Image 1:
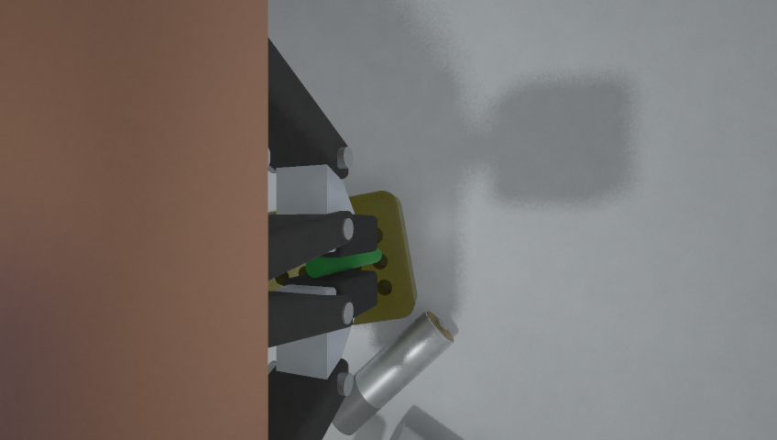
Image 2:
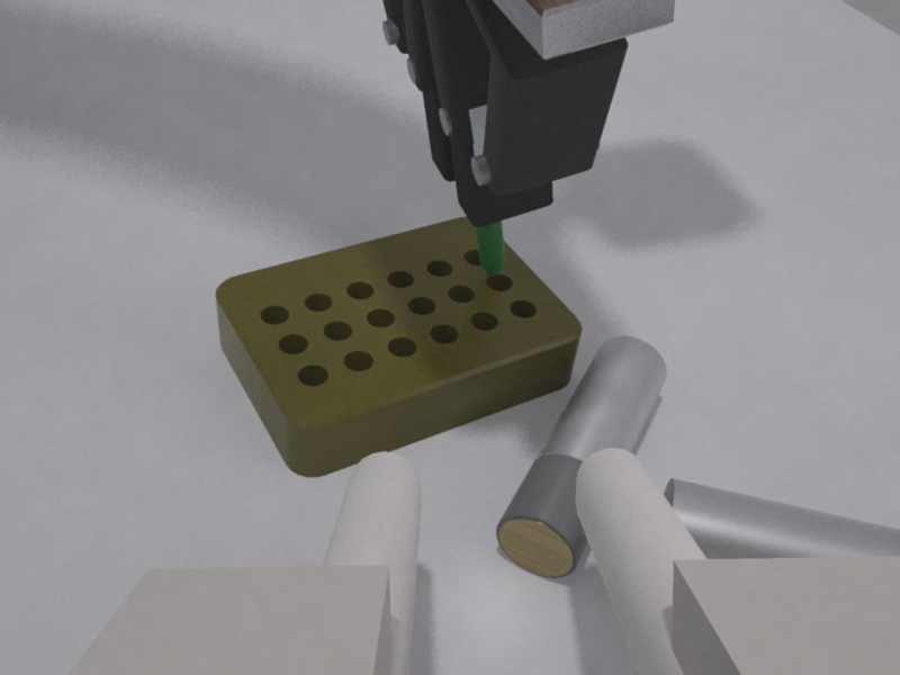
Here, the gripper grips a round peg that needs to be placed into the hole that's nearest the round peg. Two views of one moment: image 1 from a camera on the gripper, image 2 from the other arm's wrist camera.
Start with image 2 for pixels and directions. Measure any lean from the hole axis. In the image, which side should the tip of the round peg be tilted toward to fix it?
Left
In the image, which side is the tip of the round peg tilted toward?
Right
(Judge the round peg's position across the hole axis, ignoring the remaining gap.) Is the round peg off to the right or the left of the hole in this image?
The left
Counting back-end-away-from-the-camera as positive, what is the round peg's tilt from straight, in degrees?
-5 degrees
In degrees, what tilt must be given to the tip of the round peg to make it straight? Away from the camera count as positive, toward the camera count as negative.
-5°
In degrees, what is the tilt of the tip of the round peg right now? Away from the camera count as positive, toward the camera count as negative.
+5°
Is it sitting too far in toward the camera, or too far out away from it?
Too far out away from it
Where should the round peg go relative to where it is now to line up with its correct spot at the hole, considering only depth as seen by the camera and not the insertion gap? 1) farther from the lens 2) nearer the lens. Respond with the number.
2
